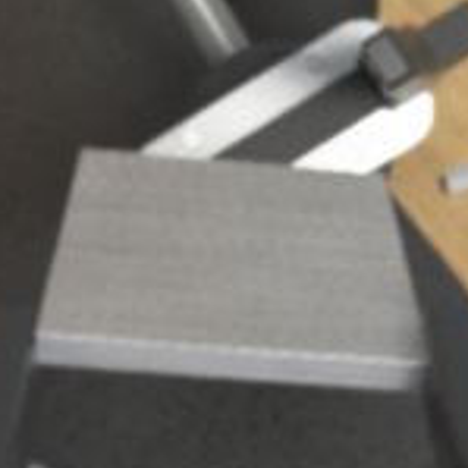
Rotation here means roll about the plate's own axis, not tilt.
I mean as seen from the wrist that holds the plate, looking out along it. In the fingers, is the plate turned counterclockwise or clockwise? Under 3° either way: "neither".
Clockwise

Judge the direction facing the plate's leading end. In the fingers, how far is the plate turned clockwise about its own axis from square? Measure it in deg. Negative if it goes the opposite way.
-5

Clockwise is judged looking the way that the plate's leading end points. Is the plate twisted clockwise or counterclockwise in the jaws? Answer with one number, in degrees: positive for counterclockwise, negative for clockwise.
-5

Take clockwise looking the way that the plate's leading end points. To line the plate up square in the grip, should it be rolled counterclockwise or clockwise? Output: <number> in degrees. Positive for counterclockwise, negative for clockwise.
5
